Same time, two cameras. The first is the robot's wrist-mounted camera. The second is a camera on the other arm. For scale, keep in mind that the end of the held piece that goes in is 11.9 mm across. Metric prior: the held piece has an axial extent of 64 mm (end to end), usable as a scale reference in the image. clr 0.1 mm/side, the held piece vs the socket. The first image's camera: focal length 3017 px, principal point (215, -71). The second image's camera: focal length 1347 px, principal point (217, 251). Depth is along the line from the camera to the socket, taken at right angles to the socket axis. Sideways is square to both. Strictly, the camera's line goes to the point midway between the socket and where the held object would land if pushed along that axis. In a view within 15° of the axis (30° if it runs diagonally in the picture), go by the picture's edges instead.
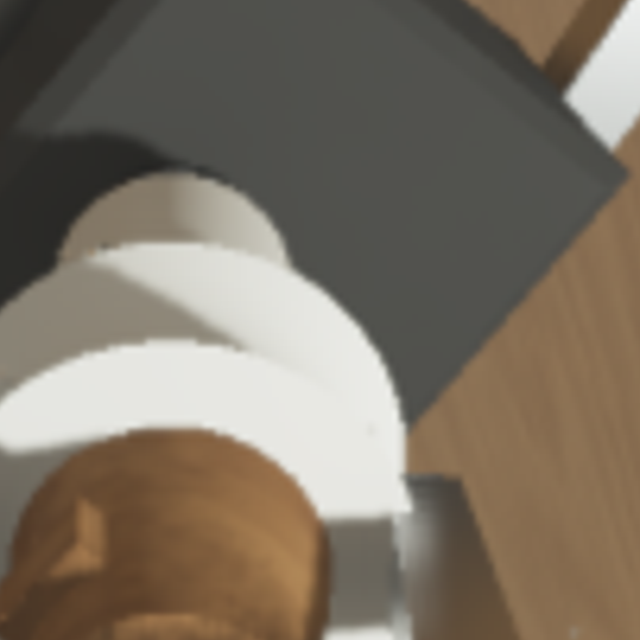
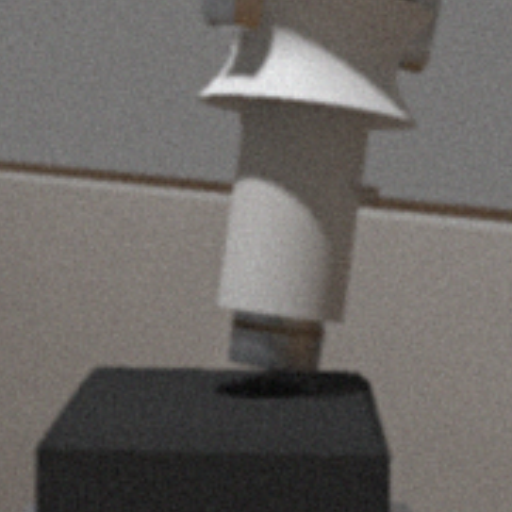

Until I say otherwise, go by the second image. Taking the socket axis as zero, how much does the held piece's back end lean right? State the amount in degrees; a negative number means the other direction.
7
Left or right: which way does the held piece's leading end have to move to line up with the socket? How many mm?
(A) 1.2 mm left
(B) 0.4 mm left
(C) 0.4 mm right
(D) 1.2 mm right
A
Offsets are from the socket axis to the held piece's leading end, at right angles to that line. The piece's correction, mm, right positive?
-1.2 mm
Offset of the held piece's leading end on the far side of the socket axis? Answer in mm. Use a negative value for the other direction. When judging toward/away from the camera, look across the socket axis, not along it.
-1.0
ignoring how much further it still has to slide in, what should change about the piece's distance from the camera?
make it farther
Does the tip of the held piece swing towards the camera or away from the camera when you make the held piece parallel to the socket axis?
Away
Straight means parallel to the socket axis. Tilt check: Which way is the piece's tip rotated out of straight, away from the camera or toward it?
The tip is rotated 7° toward the camera.
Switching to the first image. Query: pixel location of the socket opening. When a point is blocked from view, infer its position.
(170, 249)
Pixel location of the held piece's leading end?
(173, 246)
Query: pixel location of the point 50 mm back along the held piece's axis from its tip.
(170, 602)
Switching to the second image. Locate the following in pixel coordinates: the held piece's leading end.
(273, 365)
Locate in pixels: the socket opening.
(263, 388)
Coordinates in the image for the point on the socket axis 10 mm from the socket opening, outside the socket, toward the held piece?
(264, 311)
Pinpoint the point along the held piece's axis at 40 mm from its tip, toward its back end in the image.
(314, 57)
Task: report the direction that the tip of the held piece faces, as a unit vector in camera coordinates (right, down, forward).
[-0.13, 0.99, 0.00]
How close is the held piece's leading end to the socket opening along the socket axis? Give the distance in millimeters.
3.1 mm
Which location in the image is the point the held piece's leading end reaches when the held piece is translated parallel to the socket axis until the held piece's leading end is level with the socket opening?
(272, 389)
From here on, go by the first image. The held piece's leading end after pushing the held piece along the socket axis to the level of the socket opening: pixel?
(166, 229)
